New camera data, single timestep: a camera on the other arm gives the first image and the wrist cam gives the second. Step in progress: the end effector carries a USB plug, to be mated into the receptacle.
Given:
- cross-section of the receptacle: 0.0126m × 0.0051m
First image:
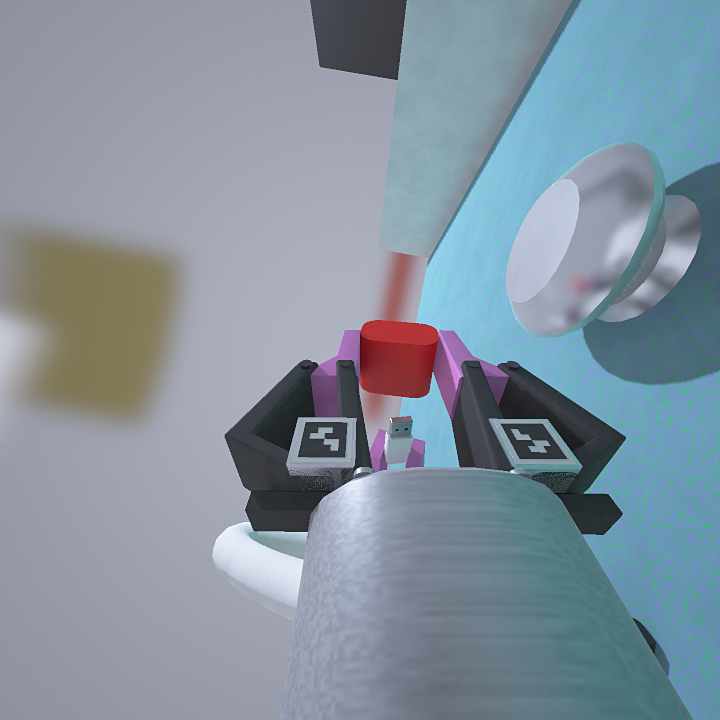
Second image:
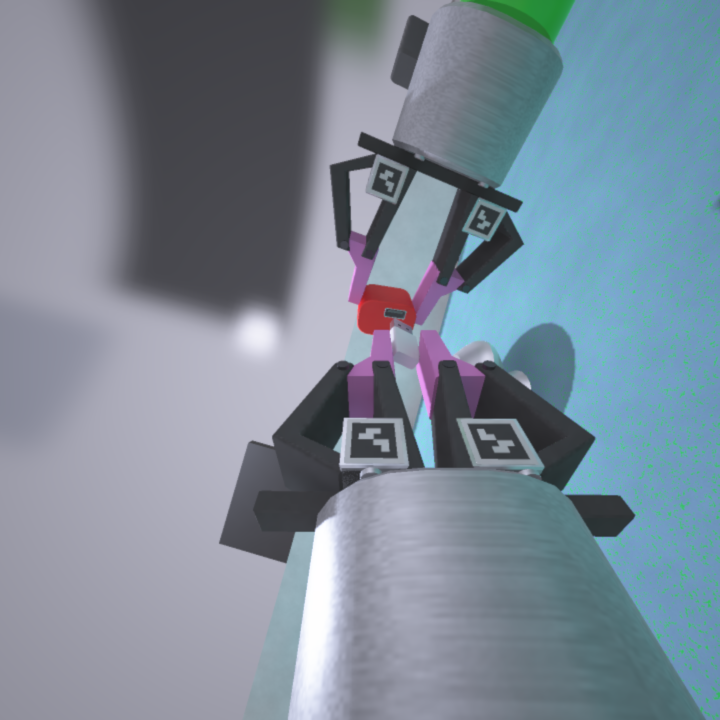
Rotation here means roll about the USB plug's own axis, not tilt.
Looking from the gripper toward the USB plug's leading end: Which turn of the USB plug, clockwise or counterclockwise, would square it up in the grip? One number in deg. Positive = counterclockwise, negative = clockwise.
29

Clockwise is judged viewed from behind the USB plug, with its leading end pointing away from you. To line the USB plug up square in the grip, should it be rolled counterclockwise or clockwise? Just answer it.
Counterclockwise

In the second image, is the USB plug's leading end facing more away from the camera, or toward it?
Away
